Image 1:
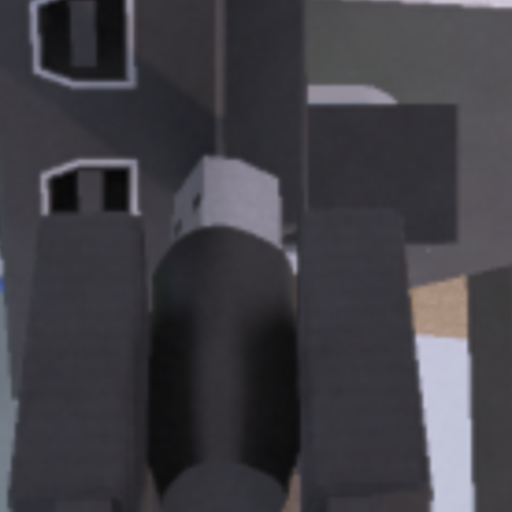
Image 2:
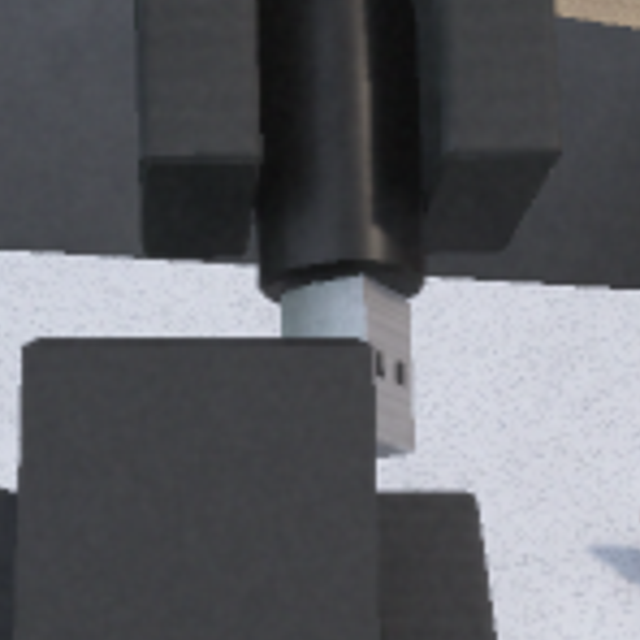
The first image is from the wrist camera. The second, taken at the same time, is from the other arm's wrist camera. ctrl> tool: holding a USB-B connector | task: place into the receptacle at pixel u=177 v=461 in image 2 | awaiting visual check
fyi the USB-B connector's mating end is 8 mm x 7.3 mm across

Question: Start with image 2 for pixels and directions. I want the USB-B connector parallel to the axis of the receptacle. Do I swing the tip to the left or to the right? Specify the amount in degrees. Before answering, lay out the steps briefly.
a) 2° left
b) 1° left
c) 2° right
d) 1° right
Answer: Tip at [347, 452]
30 mm back along its center line: [333, 55]
If it were straight, that would be at [342, 84]
The difference has a component of 10.7 px to the left
At about 13.2 px/mm, that's 10.7 / 13.2 = 0.8 mm
Its tail end leans asin(0.8 / 30) = 2° that way, so its tip points to the right
Answer: a

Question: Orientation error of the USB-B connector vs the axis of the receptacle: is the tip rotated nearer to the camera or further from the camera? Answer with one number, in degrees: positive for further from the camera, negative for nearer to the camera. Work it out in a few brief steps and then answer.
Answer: Tip at [347, 452]
30 mm back along its center line: [333, 55]
If it were straight, that would be at [342, 84]
The difference has a component of 34.0 px nearer to the camera
At about 6.99 px/mm, that's 34.0 / 6.99 = 4.9 mm
Its tail end leans asin(4.9 / 30) = 9° that way, so its tip points further from the camera
Answer: 9

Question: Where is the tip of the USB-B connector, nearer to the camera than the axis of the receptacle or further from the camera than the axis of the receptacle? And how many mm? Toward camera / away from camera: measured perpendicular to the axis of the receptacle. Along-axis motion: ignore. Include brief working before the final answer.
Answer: Image 2: tip at [347, 452], receptacle at [177, 461]
Image 1: tip at [222, 191], receptacle at [90, 205]
Let g be the gap along the axis, d the offset away from image 2's camera, and s the offset to the right in image 2
s ≈ 12.4 mm
In image 2 it looks 0.8 mm out along the axis: 0.94 g - 0.34 d + 0.02 s = 0.8
In image 1 it looks -2.1 mm out along the axis: 0.49 g - 0.87 d - 0.06 s = -2.1
Solving: g = 1.4 mm, d = 2.4 mm
Answer: 2.4 mm further

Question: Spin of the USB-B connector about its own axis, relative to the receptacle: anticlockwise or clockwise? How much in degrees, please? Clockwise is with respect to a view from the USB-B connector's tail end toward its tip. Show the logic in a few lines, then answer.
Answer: Across its tip, its midline runs from [303, 458] to [392, 446]
Matched to the receptacle, that would run from [297, 453] to [397, 450]
So it's rolled about 30° clockwise
Answer: 30° clockwise

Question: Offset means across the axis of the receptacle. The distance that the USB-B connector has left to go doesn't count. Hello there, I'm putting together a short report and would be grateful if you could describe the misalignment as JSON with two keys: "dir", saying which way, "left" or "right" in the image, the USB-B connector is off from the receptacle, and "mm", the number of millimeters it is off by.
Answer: {"dir": "right", "mm": 12.4}
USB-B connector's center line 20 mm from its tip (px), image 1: [223, 338]
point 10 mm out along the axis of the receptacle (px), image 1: [87, 260]
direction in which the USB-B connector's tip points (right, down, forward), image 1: [-0.01, -0.72, 0.70]
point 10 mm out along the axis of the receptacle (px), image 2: [177, 332]
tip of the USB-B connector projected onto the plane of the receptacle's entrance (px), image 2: [347, 472]
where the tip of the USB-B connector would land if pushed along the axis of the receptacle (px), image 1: [222, 183]

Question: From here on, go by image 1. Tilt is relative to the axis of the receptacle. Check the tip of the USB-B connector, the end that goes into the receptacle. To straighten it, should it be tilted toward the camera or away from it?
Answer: Away from it

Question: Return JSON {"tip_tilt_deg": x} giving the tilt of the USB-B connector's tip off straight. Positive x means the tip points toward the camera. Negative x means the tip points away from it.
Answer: {"tip_tilt_deg": 9}
